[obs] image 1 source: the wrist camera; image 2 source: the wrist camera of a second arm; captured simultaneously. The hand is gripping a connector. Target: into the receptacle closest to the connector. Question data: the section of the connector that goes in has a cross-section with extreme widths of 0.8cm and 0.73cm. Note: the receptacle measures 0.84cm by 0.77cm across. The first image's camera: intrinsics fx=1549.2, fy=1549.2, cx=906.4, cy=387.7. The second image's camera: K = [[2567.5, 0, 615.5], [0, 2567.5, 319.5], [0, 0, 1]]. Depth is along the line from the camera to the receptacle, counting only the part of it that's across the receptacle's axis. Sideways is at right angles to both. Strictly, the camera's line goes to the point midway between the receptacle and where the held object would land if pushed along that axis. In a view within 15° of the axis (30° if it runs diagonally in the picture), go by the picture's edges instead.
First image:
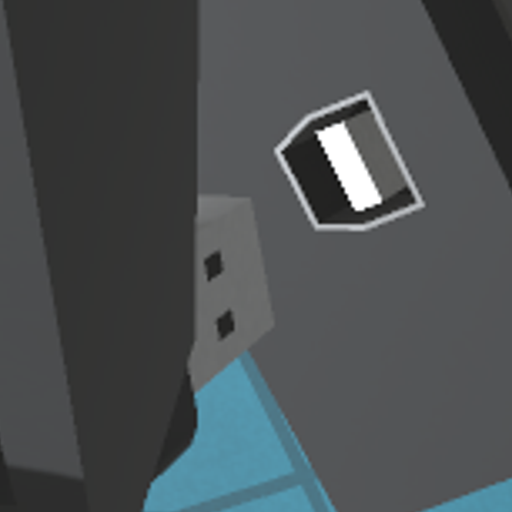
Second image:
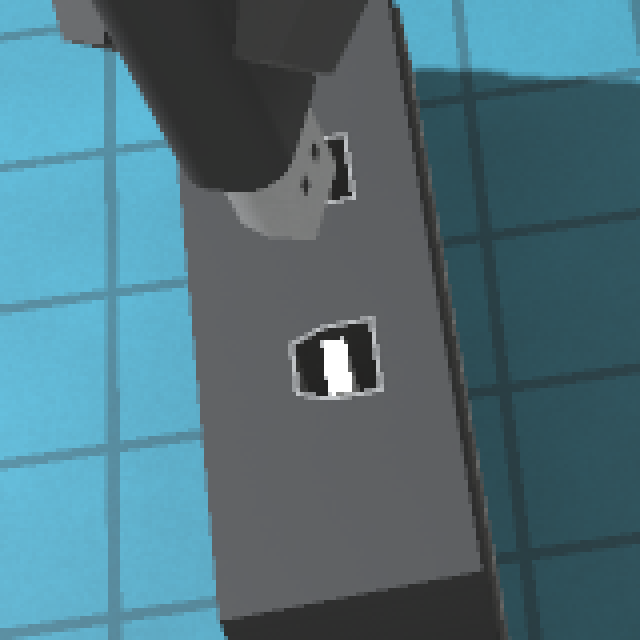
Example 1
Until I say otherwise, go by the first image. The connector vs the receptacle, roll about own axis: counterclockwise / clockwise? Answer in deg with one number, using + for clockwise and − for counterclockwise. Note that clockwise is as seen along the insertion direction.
21

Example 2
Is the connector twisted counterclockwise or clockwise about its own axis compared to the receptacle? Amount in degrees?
21° clockwise

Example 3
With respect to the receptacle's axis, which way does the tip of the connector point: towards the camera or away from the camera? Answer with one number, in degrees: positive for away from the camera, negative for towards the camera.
-6

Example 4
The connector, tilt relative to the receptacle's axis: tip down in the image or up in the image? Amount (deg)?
4° up

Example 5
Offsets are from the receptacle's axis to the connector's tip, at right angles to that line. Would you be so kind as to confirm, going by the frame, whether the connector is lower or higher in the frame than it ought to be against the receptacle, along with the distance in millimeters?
Lower, 1 mm

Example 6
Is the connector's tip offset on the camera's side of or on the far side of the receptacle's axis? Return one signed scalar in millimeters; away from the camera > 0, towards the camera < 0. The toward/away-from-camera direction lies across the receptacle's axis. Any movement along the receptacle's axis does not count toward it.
0

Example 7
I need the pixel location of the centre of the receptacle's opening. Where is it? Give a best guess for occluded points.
(345, 169)

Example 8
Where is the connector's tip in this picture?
(204, 259)

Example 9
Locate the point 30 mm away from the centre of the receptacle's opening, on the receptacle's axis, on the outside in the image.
(162, 266)

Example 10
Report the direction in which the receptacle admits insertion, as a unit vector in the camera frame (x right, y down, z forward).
[0.00, -0.32, 0.95]

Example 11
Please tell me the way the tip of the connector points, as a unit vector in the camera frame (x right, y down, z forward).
[0.06, -0.41, 0.91]

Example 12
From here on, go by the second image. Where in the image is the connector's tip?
(288, 202)

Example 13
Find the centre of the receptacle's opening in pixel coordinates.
(335, 361)

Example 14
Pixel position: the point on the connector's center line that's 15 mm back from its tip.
(240, 103)

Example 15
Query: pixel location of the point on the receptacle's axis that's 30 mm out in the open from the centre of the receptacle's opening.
(277, 164)

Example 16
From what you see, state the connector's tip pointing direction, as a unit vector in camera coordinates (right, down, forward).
[0.17, 0.52, 0.84]

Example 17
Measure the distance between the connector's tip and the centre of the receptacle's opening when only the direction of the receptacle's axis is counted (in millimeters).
26

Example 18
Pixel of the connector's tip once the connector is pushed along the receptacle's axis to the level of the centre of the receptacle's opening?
(337, 367)

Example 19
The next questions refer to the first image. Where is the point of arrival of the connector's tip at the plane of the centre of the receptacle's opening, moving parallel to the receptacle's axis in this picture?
(351, 178)

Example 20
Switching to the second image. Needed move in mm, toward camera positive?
-1 mm

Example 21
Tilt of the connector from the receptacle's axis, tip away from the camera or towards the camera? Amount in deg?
3° away

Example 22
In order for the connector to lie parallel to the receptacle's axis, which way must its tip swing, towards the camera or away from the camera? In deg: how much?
3° towards
